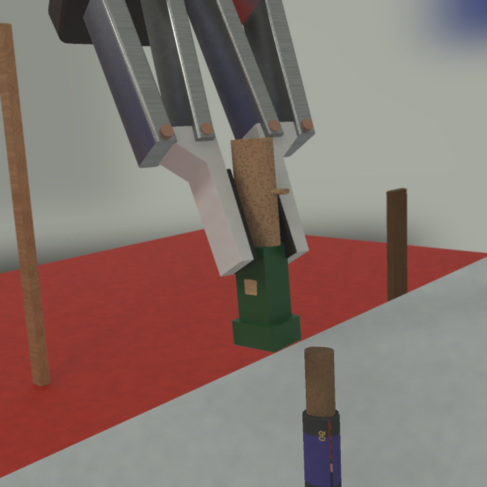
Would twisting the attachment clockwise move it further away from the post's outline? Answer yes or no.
Yes
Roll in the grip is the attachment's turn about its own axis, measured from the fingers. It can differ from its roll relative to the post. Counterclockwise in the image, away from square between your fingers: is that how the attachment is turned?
Yes
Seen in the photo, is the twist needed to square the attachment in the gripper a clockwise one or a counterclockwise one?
It's a clockwise twist.
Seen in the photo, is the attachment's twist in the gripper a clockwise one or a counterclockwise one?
It's a counterclockwise twist.
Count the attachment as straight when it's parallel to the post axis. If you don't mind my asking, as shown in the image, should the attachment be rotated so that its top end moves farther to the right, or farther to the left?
Its top end should move 2° farther to the right.
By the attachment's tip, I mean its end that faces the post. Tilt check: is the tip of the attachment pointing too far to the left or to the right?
right
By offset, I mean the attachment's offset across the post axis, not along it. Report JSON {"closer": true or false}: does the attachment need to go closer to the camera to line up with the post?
{"closer": true}
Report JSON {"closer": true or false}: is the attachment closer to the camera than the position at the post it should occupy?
{"closer": false}
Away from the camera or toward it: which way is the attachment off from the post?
away
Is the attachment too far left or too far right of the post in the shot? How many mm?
Left, 18.3 mm
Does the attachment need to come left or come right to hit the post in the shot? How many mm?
Right, 18.3 mm
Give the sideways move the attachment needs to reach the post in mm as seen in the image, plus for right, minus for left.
+18.3 mm
